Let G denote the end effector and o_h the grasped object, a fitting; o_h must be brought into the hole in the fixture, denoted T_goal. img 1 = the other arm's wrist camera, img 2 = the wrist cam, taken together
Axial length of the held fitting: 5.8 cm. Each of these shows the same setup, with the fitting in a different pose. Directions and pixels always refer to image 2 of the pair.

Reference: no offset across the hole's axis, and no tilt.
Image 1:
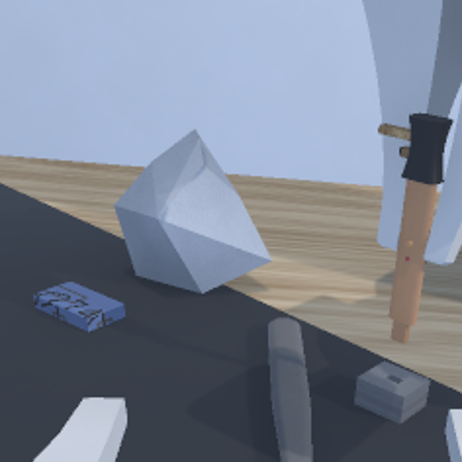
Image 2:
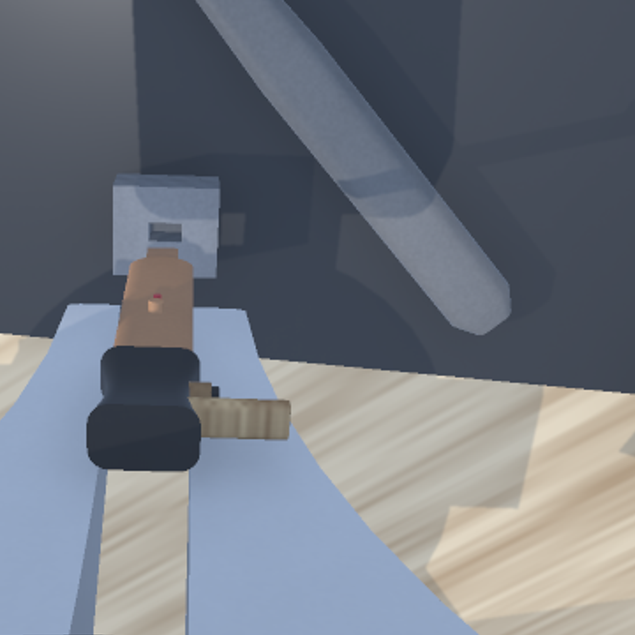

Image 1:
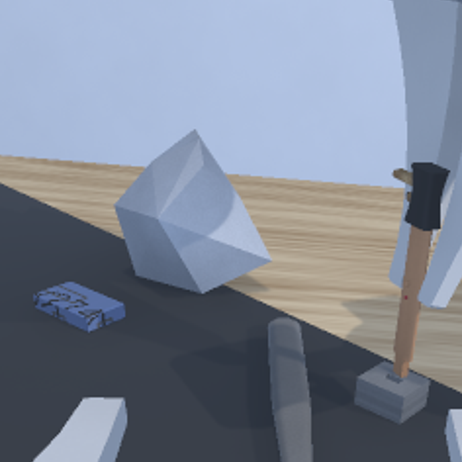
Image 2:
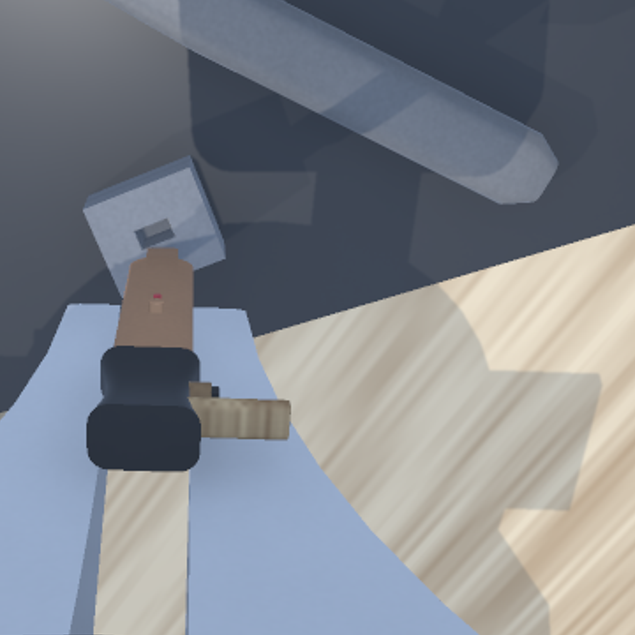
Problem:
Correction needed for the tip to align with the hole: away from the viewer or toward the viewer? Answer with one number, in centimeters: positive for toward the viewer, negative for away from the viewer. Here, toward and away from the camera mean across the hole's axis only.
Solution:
0.27
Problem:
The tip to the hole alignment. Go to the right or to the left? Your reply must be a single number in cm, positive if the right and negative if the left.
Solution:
-0.15
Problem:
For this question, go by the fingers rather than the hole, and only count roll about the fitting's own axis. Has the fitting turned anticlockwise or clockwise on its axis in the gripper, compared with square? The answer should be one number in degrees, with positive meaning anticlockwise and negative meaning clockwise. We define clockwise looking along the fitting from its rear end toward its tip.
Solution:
0
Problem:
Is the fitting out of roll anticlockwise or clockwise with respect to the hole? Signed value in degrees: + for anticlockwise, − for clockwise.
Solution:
-24
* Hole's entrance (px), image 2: [154, 234]
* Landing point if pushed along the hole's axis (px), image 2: [163, 254]

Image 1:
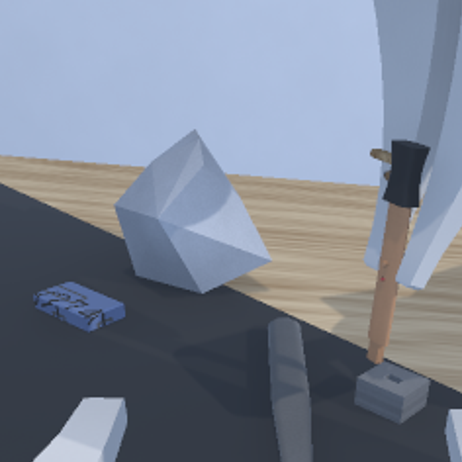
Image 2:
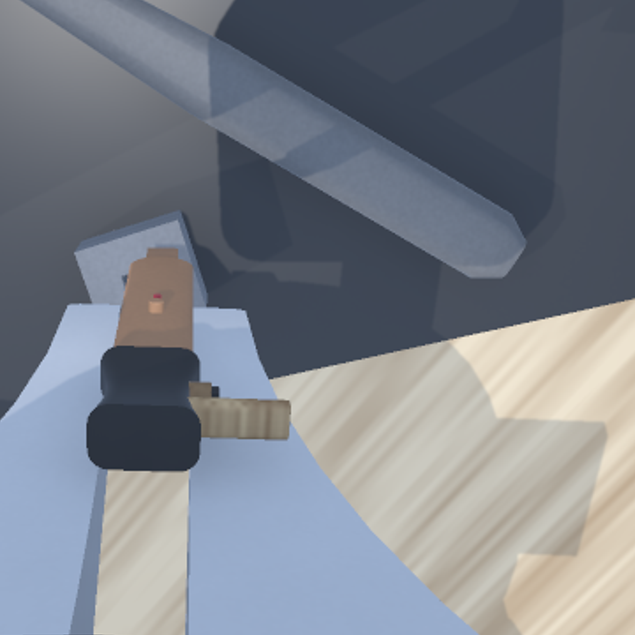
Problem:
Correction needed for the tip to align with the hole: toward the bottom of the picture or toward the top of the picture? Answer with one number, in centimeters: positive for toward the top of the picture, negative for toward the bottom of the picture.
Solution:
-0.50
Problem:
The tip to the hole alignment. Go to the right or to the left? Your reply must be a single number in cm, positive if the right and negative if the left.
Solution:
-0.36
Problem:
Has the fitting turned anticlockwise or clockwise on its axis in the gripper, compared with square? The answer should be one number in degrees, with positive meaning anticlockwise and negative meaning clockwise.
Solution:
0
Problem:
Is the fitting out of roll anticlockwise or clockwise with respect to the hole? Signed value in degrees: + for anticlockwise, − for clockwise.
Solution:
-20
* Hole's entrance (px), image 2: [140, 280]
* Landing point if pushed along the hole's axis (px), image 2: [165, 247]

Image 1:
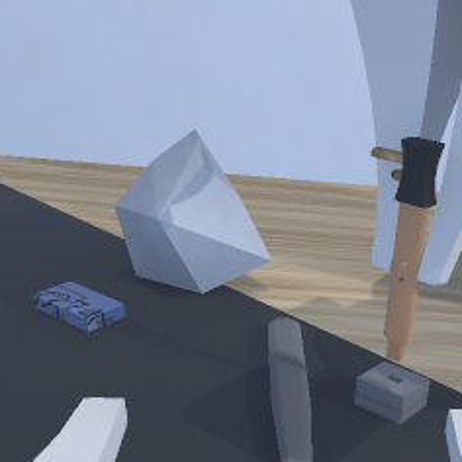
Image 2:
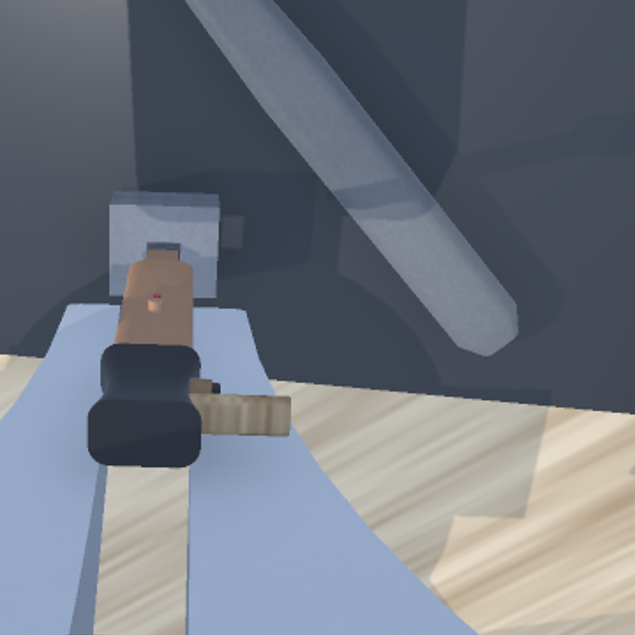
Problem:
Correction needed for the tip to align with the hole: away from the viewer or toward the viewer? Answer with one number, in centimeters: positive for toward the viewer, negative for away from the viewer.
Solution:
-0.13
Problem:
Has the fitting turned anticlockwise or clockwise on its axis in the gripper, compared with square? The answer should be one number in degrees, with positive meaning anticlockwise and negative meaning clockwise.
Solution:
0
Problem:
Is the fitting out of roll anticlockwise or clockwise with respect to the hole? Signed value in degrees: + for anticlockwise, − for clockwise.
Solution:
0
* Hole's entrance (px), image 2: [163, 252]
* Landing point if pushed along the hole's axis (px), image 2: [164, 243]

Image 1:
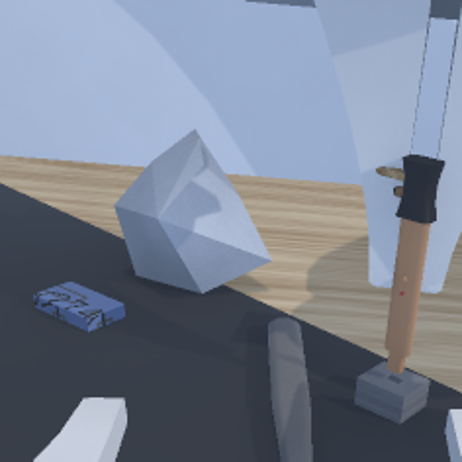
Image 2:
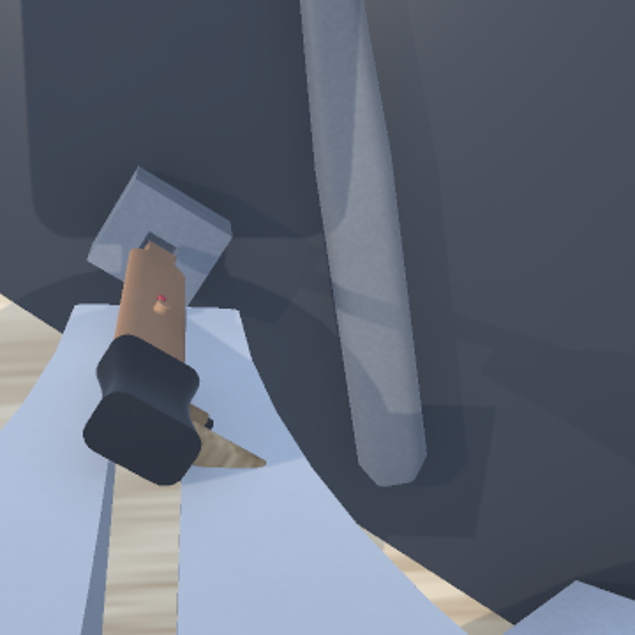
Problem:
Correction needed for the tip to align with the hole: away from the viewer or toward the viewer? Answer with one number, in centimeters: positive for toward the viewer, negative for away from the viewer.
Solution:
0.00
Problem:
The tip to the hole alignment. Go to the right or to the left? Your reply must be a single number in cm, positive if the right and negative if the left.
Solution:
0.00
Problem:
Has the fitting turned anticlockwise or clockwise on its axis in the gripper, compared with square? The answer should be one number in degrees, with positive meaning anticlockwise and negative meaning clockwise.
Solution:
-30
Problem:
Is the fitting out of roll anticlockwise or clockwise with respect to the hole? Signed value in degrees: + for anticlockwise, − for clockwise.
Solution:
0
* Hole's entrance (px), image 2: [159, 248]
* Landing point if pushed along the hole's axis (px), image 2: [159, 249]

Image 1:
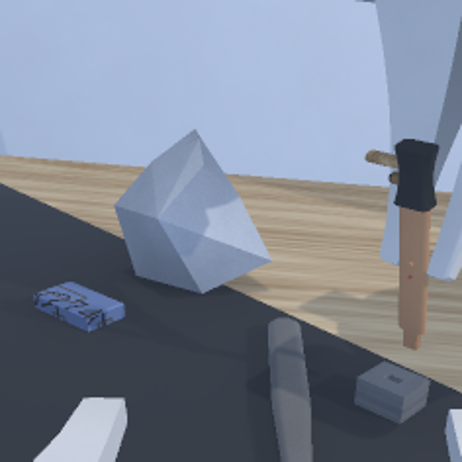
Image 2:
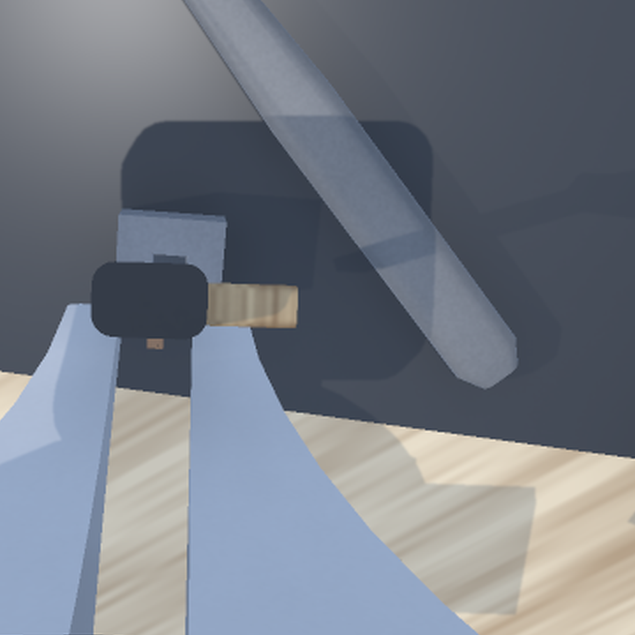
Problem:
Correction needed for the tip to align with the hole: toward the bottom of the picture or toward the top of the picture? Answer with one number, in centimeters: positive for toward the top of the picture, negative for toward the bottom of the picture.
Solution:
0.62
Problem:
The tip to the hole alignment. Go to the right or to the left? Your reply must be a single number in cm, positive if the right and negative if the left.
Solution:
0.12
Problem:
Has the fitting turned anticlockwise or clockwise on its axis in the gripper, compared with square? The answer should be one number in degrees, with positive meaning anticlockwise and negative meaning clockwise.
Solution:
0
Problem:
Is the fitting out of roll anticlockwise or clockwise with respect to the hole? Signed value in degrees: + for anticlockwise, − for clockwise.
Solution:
2
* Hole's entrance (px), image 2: [169, 265]
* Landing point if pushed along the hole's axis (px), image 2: [161, 305]
